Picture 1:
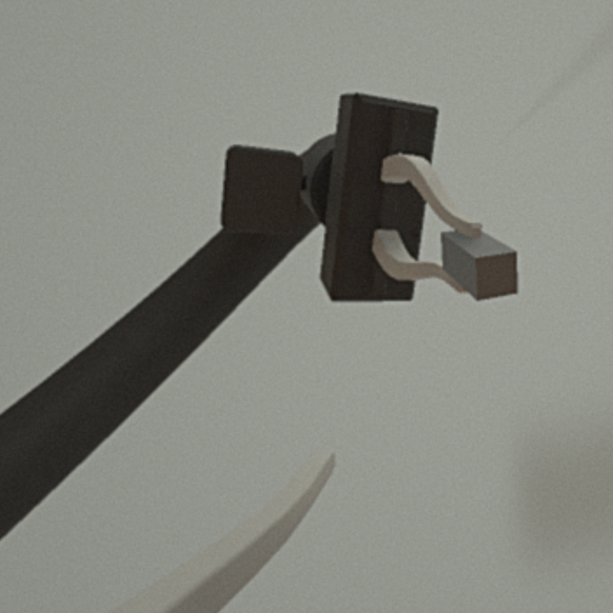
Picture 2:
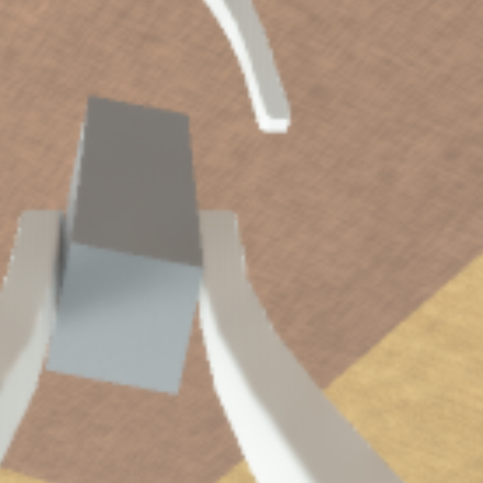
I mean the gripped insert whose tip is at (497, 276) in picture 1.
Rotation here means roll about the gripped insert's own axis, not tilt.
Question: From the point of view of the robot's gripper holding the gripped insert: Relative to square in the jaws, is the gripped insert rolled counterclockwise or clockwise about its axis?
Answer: Clockwise

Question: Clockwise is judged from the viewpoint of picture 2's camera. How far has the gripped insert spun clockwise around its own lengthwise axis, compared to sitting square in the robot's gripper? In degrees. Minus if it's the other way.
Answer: 11

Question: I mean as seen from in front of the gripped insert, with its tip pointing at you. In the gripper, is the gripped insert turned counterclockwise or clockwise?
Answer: Counterclockwise
